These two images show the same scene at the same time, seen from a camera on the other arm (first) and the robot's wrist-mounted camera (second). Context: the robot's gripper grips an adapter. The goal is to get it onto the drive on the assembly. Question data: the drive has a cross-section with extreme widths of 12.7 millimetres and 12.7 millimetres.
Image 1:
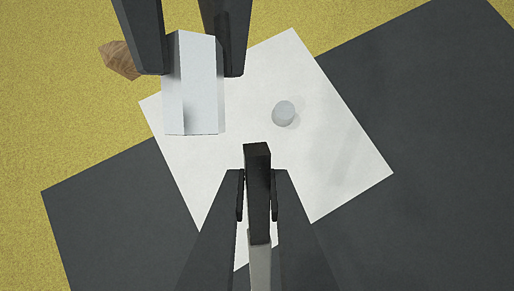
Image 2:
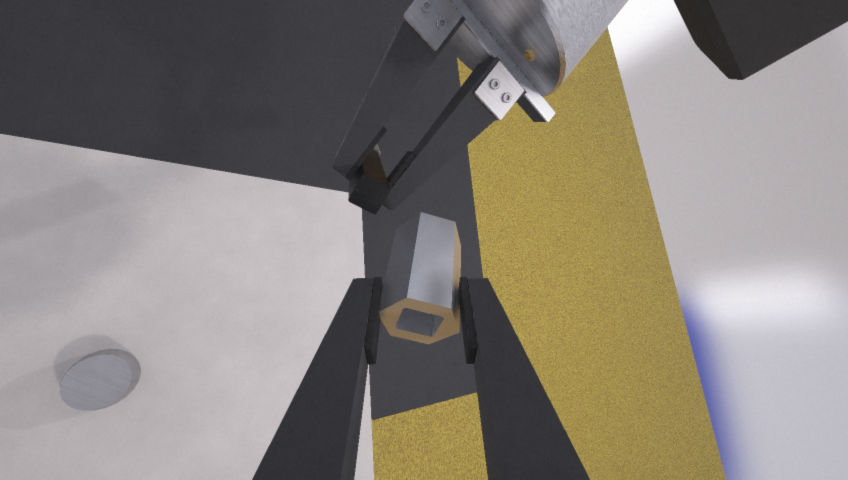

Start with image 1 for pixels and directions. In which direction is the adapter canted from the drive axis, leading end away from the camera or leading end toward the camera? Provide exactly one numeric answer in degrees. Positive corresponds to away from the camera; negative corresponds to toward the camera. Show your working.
If it were straight, the adapter would be seen about 64° from end-on
It's seen about 87° from end-on
Its rear end leans 87 - 64 = 23° away from the camera, so its leading end points toward the camera
So: -23

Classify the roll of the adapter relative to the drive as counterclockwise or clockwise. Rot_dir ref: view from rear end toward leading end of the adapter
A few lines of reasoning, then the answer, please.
Across its leading end, its midline runs from (166,134) to (223,132)
Matched to the drive, that would run from (167,134) to (225,133)
So it's rolled about 18° counterclockwise
So: counterclockwise

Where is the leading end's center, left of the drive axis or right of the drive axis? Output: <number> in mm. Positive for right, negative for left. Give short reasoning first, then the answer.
Leading end at (196,133), drive at (256,148)
Gap along the axis ≈ 10.7 mm
Pushed straight on, it lands at (200,153)
Its miss has a component of 55.6 px left
Scale that way ≈ 2.06 px/mm
Offset = 55.6 / 2.06 = 27.0 mm
So: -27.0
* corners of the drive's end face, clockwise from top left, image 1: (242,143), (266,141), (271,154), (244,157)
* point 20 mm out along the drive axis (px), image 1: (255,110)
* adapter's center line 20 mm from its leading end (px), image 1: (194,88)
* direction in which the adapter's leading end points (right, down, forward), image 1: [0.01, 0.99, 0.12]
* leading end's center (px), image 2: (429,237)
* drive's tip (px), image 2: (369,195)
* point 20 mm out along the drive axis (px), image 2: (372,214)
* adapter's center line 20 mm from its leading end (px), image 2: (424,276)
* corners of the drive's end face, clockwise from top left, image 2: (362,173), (391,189), (375,215), (347,201)
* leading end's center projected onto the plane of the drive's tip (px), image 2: (424,226)
